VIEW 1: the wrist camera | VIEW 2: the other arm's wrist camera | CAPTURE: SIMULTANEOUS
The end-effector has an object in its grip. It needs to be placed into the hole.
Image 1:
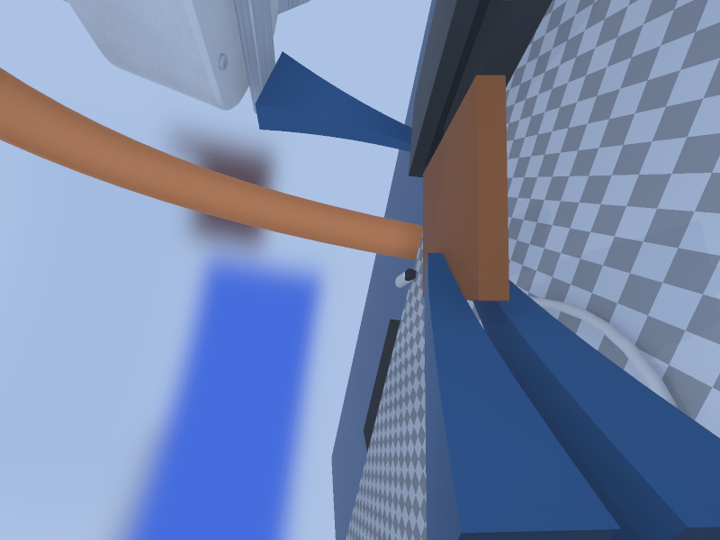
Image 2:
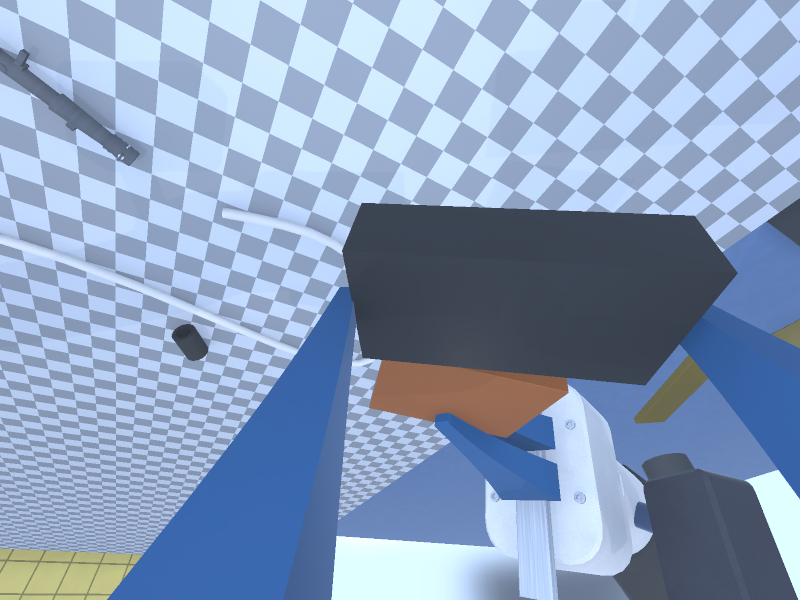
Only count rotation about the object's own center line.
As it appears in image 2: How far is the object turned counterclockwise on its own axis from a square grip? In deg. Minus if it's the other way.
-1
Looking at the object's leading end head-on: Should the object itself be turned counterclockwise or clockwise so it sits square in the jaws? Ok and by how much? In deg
1 deg counterclockwise
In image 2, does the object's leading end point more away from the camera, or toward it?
toward
